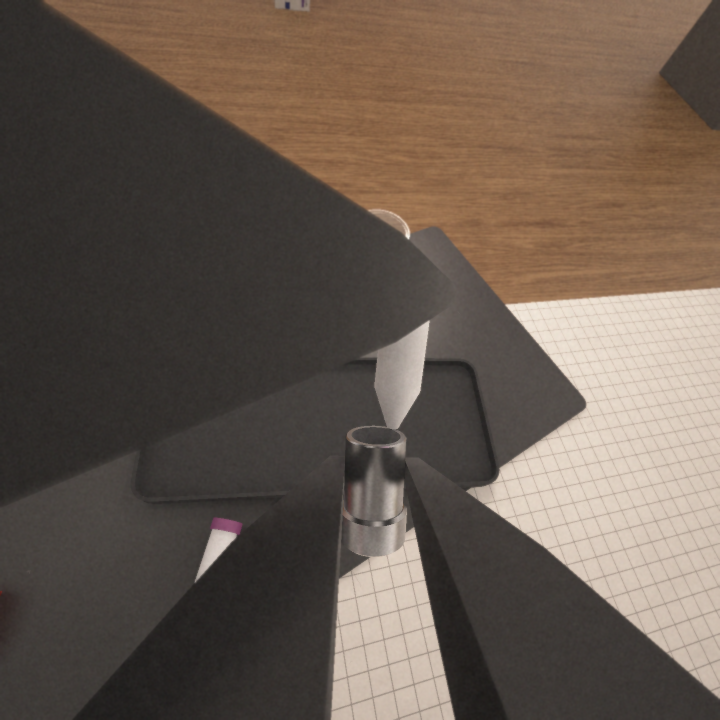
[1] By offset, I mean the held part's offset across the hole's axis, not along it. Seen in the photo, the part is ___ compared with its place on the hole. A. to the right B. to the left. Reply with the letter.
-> A
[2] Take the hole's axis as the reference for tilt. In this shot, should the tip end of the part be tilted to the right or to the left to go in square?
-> It should be tilted to the right.
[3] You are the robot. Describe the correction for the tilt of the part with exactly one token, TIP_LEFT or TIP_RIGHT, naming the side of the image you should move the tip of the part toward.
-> TIP_RIGHT
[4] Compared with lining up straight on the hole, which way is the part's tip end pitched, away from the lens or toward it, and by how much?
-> Away from the lens, 2°
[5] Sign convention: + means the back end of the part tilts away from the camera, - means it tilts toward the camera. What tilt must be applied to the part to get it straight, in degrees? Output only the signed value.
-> +2
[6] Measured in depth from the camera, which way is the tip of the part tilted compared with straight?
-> Away from the camera
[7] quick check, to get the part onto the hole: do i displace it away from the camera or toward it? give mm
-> toward the camera, 8 mm
